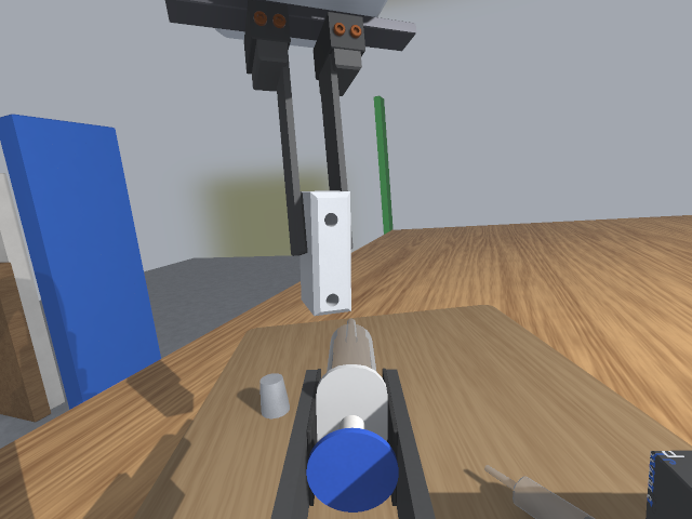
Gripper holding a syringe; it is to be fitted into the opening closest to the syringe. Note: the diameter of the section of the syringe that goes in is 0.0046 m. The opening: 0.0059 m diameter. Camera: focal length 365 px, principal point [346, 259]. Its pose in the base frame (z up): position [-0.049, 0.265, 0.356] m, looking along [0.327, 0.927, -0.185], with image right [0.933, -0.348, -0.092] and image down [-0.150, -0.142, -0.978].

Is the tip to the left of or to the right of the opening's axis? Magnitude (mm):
6.7 mm right
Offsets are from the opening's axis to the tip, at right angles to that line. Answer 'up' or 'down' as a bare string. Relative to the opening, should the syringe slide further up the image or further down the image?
up
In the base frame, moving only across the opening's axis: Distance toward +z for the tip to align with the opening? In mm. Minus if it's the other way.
+9.7
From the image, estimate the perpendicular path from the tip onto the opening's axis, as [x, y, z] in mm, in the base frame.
[-6.0, -0.3, 9.7]
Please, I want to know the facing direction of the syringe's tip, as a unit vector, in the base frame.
[0.36, 0.93, 0.01]
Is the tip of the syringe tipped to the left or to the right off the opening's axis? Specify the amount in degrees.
20° right
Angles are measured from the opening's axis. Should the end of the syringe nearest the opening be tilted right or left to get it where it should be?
left
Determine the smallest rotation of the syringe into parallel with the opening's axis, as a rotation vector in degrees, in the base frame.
[2, -1, 20]
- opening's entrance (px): [332, 300]
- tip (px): [351, 322]
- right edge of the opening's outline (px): [338, 299]
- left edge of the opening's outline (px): [326, 300]
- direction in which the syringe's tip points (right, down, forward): [0.01, -0.19, 0.98]
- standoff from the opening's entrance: 5.4 mm
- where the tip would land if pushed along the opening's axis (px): [347, 318]
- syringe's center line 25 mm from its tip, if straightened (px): [374, 345]
